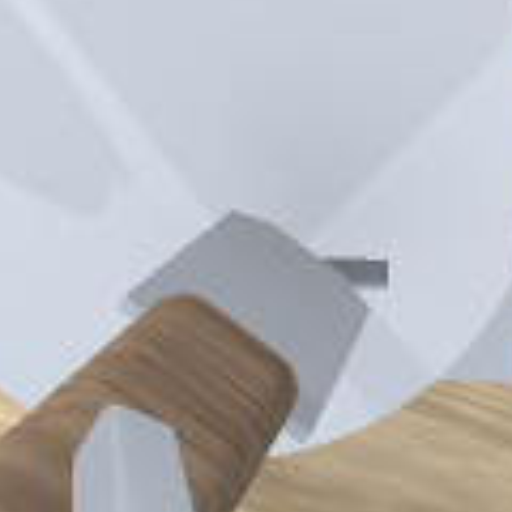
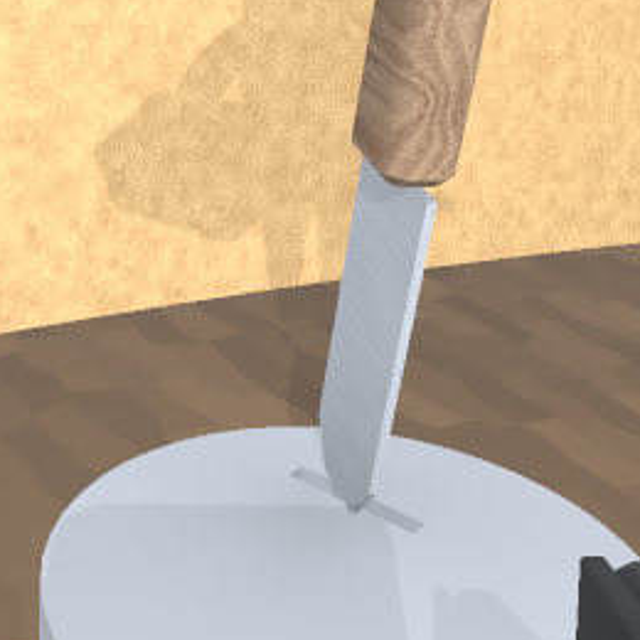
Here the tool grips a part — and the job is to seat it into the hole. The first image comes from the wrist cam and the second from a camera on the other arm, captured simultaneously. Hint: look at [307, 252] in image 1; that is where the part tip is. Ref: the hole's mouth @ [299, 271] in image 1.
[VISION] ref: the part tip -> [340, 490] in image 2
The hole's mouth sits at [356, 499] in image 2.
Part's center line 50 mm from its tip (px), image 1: [232, 346]
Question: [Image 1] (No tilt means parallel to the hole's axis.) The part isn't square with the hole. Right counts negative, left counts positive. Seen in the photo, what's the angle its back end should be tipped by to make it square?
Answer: -5°
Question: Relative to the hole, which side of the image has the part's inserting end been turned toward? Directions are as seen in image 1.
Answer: Right
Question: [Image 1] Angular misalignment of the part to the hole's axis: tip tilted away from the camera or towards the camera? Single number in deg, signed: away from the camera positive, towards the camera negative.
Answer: 4
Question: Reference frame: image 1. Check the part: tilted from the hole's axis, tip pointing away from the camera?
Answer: Yes
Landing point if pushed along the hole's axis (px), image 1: [309, 247]
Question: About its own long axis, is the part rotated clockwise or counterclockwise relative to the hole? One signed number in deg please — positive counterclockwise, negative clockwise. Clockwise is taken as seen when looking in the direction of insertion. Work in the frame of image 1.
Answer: -34
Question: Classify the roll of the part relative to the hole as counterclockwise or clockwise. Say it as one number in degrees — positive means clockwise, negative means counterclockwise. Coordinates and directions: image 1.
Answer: 34
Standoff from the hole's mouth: 2.5 mm
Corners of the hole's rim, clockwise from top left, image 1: [210, 255], [389, 259], [388, 288], [211, 283]
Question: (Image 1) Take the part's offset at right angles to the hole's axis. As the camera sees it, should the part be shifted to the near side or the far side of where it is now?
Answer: the far side
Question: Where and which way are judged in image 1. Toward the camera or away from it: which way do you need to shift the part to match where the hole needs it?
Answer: Away
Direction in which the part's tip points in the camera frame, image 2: [-0.15, 0.75, 0.64]
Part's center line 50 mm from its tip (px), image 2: [390, 223]
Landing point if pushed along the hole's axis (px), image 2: [337, 503]
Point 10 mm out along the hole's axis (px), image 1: [292, 293]
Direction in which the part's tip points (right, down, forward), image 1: [0.33, -0.26, 0.91]
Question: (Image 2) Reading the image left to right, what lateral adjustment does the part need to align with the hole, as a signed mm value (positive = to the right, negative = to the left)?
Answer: +2.9 mm
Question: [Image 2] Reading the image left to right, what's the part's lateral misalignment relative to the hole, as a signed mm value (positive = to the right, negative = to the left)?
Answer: -2.9 mm
